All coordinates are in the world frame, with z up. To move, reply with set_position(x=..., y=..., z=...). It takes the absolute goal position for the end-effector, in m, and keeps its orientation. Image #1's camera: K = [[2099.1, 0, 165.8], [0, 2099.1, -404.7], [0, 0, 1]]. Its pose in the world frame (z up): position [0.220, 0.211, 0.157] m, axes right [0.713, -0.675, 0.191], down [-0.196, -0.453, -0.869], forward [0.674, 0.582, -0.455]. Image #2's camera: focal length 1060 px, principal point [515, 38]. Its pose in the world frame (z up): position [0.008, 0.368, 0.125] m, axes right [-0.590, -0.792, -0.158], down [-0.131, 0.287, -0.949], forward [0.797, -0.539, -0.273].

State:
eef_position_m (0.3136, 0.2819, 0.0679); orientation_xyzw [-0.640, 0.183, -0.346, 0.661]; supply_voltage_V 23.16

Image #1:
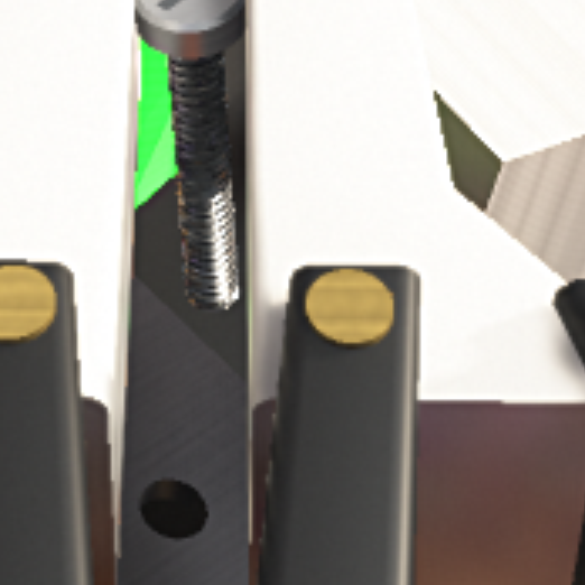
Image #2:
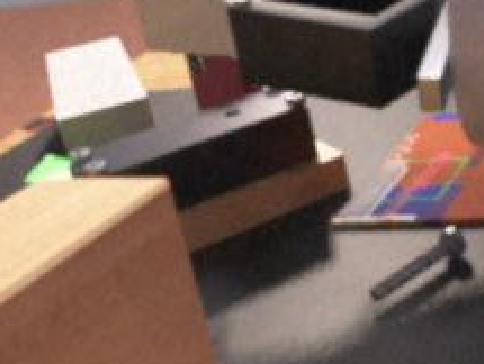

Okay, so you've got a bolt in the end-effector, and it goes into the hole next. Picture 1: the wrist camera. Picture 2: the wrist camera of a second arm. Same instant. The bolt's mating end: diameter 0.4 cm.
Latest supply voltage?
23.16 V
